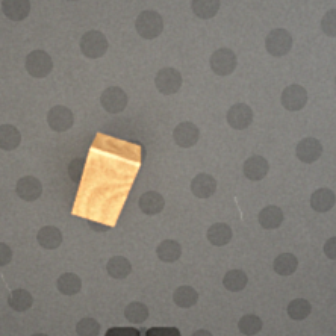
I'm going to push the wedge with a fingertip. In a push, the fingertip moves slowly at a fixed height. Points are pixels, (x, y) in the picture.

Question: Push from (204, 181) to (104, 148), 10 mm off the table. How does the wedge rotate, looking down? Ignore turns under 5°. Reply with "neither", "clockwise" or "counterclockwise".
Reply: counterclockwise
